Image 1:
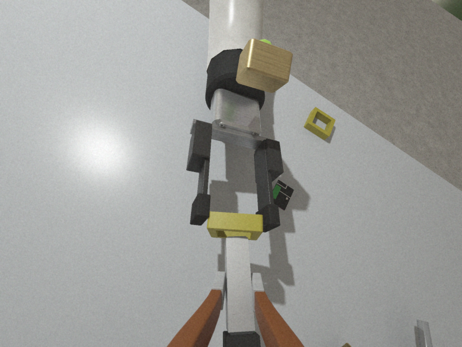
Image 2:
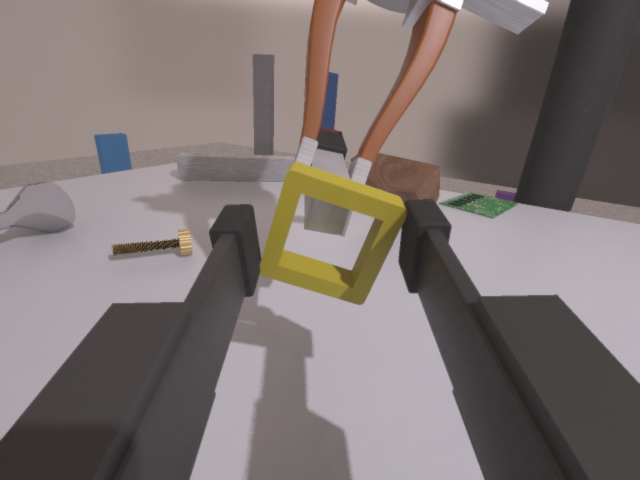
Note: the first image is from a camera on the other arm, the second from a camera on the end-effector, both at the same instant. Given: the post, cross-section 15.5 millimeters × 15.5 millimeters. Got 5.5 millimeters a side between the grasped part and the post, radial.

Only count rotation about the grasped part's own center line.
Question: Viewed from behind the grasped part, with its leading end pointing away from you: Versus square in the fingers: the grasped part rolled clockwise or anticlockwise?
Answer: Clockwise
